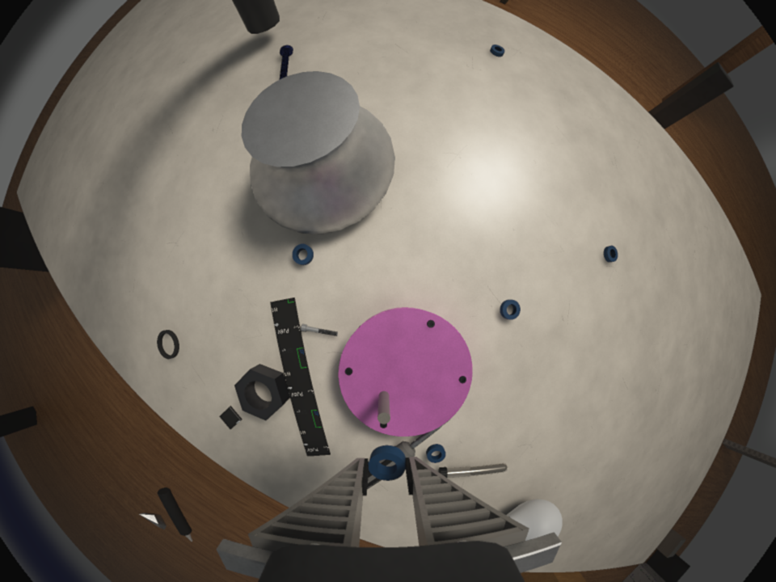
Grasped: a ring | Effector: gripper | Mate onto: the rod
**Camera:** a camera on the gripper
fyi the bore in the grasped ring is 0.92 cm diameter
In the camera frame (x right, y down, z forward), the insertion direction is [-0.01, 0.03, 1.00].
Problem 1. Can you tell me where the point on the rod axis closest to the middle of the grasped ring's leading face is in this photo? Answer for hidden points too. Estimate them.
(384, 453)

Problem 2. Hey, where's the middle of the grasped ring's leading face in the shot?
(387, 458)

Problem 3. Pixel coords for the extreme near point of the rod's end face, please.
(383, 412)

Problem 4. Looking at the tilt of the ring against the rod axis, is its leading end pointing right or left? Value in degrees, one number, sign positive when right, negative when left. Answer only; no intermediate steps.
6.0

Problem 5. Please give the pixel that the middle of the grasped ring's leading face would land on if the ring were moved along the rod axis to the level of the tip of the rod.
(386, 422)

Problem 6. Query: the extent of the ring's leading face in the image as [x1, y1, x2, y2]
[370, 444, 405, 471]

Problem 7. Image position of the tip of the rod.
(384, 418)

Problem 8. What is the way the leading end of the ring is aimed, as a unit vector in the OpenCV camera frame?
[0.09, -0.05, 1.00]

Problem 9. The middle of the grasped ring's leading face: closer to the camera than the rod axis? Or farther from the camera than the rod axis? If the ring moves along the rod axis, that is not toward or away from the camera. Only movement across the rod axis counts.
Farther
